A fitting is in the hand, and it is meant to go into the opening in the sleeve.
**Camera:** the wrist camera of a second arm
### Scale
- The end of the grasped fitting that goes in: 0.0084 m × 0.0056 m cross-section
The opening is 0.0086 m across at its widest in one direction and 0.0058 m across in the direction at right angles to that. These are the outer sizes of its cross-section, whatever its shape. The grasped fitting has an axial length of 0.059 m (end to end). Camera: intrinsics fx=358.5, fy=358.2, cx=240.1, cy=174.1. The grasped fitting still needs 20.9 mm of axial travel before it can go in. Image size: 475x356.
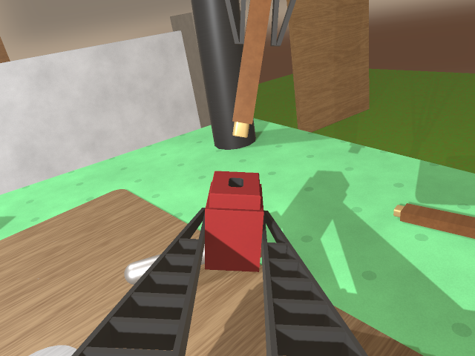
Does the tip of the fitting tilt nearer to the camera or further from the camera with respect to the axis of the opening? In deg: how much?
Nearer, 15 degrees

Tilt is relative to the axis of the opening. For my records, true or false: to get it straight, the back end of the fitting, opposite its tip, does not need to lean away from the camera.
True

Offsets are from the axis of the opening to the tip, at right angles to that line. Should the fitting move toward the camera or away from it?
away

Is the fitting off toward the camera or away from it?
toward

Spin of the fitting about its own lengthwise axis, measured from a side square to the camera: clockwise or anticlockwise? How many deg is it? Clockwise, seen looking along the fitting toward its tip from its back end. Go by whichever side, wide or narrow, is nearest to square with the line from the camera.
Anticlockwise, 2 degrees
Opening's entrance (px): [236, 182]
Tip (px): [239, 136]
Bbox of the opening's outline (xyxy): [228, 177, 243, 187]
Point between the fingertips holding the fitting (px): [257, 45]
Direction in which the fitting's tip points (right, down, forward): [-0.15, 0.98, 0.14]
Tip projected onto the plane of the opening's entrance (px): [237, 186]
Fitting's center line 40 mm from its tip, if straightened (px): [244, 20]
